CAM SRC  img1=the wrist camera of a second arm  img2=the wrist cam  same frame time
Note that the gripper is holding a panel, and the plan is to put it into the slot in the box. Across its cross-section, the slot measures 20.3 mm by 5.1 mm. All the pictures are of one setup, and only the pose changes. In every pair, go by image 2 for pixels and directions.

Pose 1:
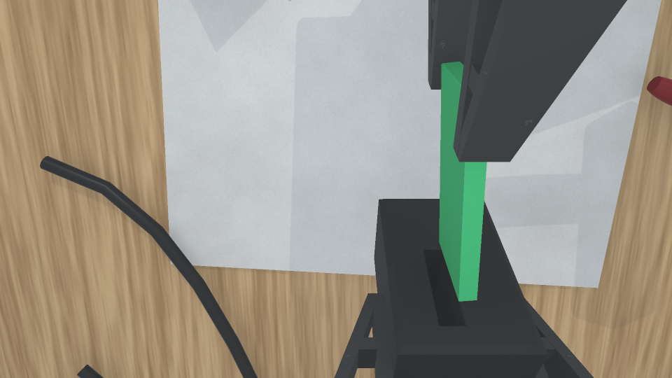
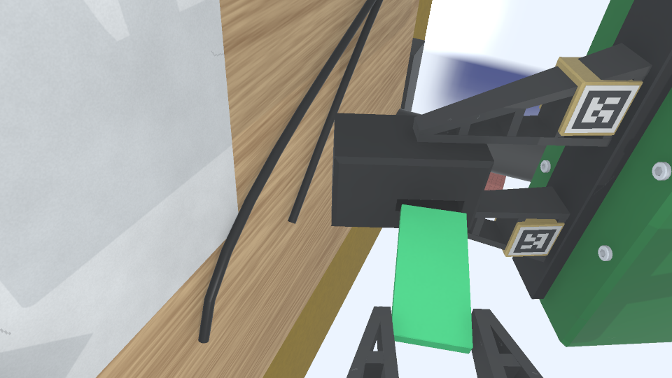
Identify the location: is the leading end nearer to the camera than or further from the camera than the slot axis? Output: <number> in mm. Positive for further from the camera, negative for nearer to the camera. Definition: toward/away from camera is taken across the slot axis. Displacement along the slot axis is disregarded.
-2.1
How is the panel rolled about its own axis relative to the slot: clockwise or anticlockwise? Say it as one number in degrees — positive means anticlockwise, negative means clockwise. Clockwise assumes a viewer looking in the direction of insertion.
0
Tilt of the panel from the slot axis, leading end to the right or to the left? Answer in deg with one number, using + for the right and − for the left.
11
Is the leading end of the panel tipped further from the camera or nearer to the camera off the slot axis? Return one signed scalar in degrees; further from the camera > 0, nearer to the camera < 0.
-3

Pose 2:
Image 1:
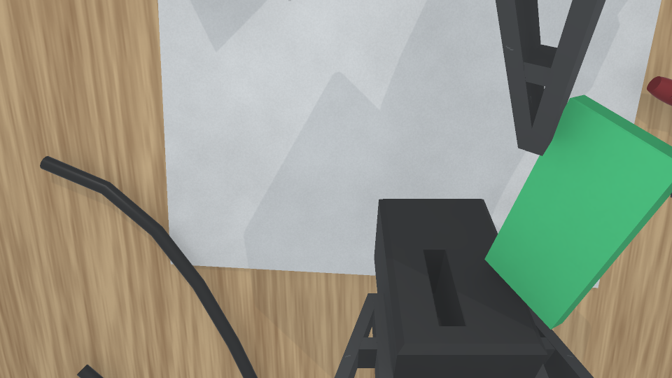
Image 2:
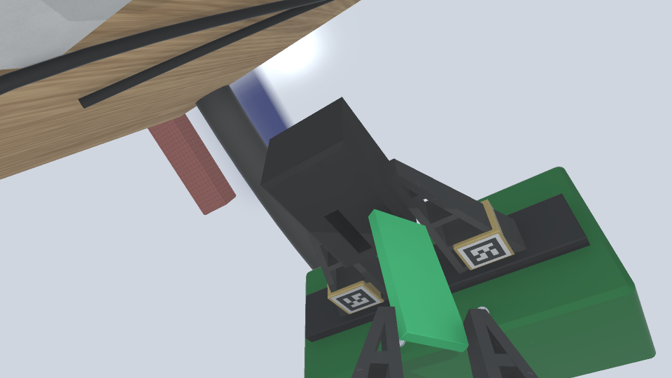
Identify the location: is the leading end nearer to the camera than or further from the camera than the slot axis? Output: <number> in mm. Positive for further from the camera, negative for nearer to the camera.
-4.9
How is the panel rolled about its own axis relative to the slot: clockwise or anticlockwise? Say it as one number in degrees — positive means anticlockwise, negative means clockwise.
28
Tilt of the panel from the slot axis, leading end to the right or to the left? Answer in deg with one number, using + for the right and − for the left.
-7
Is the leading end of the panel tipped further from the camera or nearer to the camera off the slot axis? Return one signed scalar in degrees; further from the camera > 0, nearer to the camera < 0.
1

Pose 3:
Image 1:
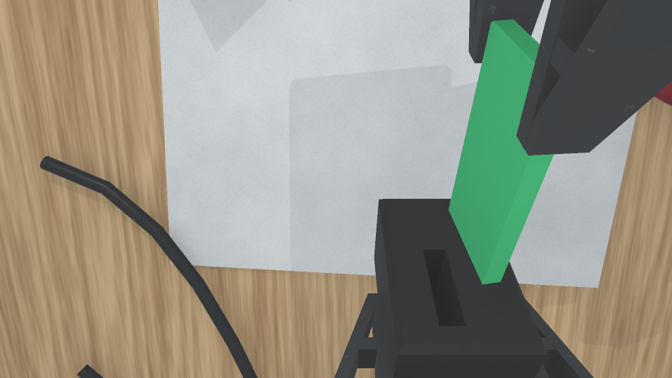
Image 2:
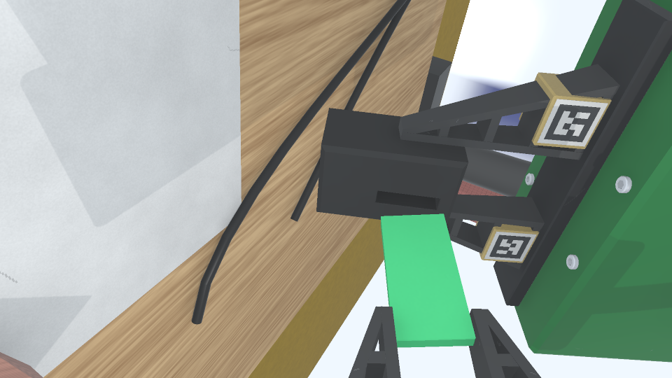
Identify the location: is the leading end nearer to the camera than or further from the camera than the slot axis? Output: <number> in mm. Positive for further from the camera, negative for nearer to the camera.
-3.7
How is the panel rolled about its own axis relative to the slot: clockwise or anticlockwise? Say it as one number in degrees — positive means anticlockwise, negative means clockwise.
8
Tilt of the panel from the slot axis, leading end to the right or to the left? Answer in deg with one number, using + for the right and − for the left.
-5
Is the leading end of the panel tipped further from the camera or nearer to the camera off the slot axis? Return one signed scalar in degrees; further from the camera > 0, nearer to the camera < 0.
-3

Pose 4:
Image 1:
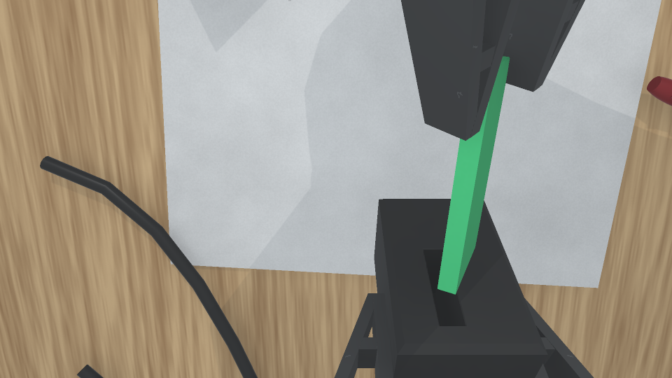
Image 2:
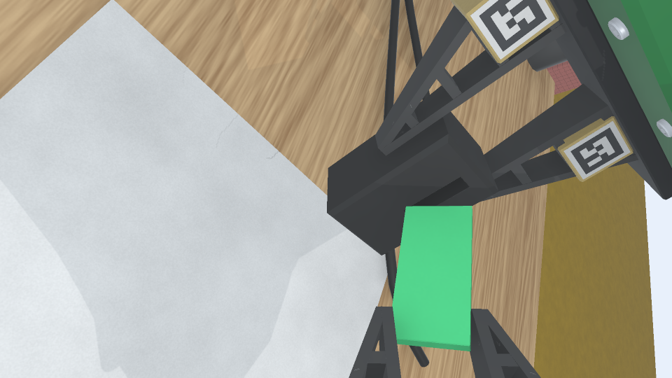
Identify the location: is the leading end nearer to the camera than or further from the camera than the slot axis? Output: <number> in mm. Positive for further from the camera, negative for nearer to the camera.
-2.1
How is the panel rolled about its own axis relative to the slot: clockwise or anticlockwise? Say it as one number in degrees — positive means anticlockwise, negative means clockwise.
-27
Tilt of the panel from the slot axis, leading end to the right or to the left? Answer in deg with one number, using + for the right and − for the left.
14
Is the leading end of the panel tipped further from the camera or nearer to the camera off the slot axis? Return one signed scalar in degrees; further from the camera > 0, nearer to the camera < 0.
-4

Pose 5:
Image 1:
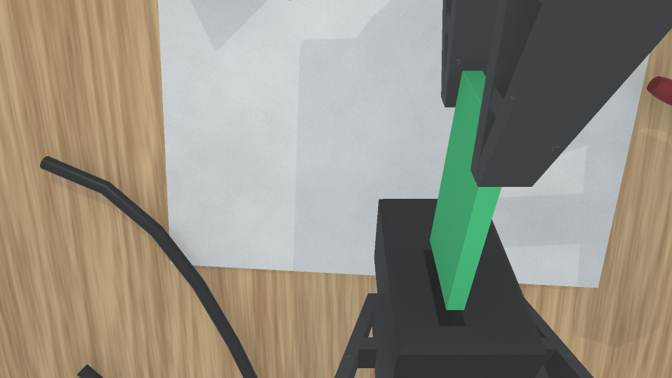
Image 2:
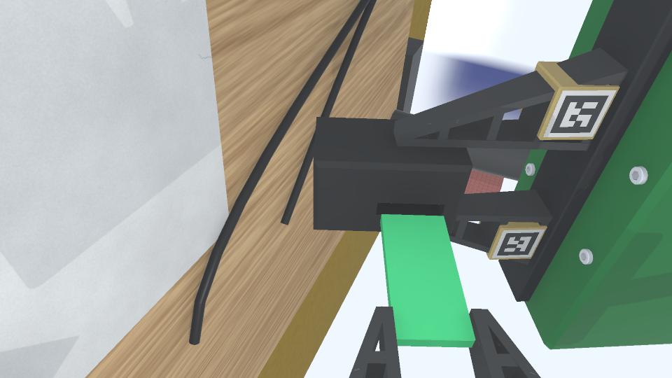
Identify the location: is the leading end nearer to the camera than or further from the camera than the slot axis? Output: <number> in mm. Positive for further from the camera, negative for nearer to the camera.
0.0
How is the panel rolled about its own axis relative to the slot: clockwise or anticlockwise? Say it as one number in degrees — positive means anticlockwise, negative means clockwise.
0
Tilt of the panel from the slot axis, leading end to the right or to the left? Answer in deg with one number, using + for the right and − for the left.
0
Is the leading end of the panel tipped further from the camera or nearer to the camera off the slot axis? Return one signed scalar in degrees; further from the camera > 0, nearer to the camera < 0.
0
